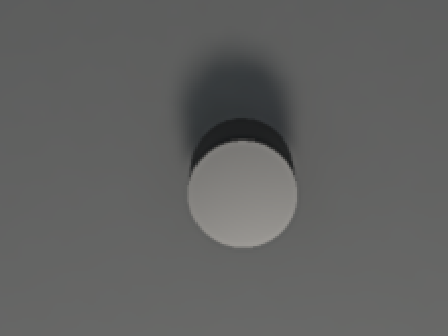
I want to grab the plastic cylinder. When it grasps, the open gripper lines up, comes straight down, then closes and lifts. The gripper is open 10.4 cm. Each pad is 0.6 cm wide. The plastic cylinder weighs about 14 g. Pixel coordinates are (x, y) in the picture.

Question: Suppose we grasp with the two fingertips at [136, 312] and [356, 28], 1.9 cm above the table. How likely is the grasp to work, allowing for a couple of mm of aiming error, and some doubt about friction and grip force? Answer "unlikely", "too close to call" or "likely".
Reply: too close to call
